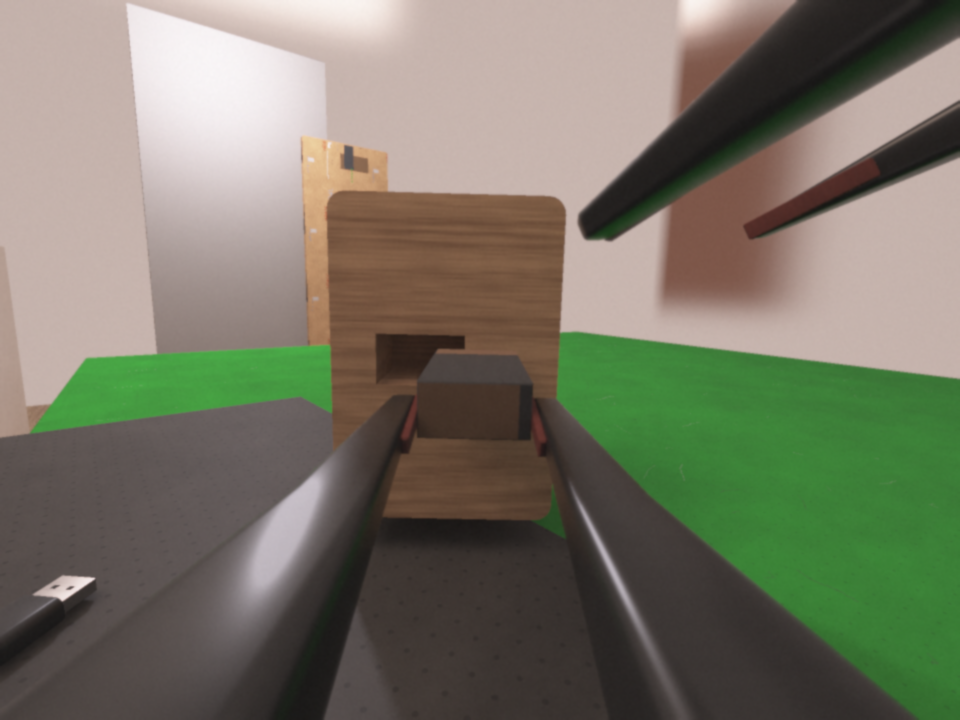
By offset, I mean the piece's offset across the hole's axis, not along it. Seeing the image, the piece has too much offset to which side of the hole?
The right
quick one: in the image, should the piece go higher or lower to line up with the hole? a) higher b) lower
a
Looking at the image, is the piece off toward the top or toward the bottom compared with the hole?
It's off toward the bottom of the image.
